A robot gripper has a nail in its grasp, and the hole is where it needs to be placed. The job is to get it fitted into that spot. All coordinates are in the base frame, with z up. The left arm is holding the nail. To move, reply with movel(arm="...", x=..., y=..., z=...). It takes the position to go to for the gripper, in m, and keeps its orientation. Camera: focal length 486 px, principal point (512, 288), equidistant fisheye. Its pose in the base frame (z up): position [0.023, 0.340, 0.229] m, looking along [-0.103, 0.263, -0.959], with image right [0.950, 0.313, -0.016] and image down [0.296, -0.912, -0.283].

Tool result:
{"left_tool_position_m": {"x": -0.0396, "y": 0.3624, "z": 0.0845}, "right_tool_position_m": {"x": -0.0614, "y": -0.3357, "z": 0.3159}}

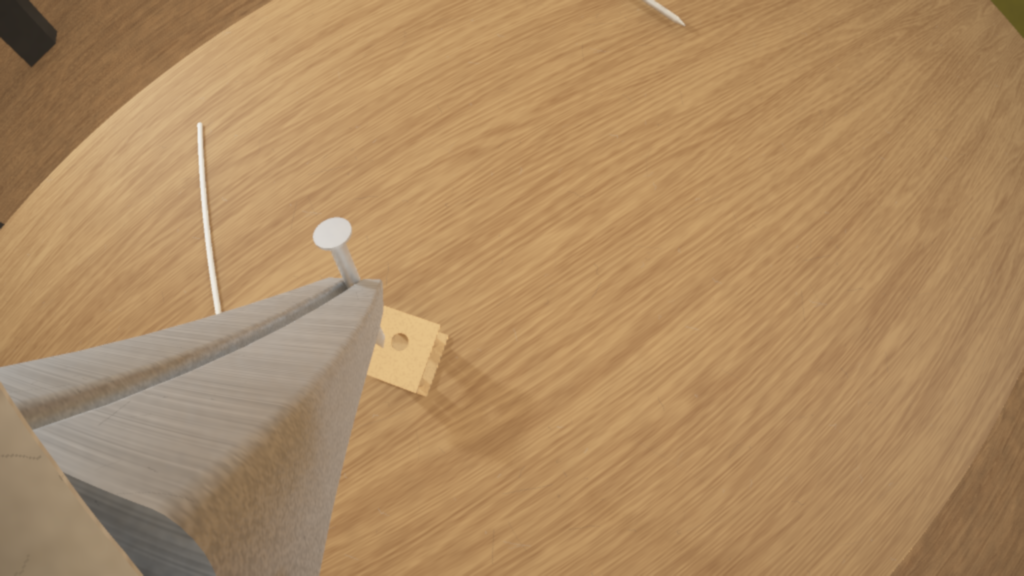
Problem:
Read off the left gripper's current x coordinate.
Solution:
-0.0396 m
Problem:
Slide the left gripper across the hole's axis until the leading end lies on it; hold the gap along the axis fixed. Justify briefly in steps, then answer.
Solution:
Now at {"x": -0.0396, "y": 0.3624, "z": 0.0845}
Move by {"x": -0.0006, "y": 0.0061, "z": 0.0000}
x: -0.0396 - 0.0006 = -0.0402
y: 0.3624 + 0.0061 = 0.3685
z: 0.0845 + 0.0000 = 0.0845
So: movel(arm="left", x=-0.0402, y=0.3685, z=0.0845)
